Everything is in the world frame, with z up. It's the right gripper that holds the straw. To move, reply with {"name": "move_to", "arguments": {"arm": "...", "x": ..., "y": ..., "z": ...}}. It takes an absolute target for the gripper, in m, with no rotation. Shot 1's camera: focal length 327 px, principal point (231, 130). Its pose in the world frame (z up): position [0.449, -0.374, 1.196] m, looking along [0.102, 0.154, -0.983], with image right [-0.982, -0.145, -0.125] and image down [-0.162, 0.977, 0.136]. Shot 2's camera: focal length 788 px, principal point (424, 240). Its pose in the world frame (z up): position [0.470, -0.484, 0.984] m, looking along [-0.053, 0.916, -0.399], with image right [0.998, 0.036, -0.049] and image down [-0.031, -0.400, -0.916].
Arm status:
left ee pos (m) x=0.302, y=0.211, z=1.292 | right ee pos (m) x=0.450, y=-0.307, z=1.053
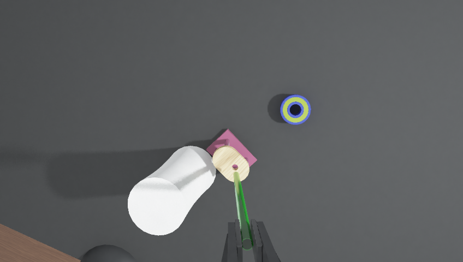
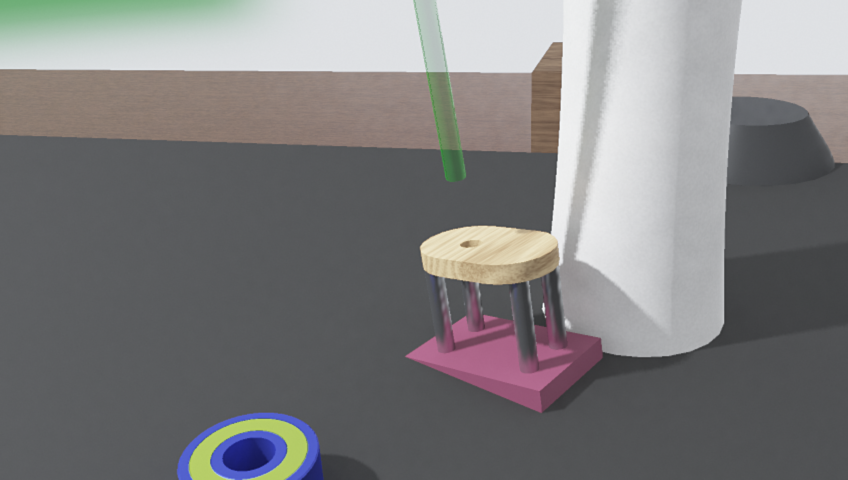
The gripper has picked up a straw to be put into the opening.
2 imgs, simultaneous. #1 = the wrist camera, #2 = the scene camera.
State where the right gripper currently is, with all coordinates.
x=0.450, y=-0.307, z=1.053
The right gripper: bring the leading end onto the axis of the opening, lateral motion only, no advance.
{"name": "move_to", "arguments": {"arm": "right", "x": 0.451, "y": -0.307, "z": 1.053}}
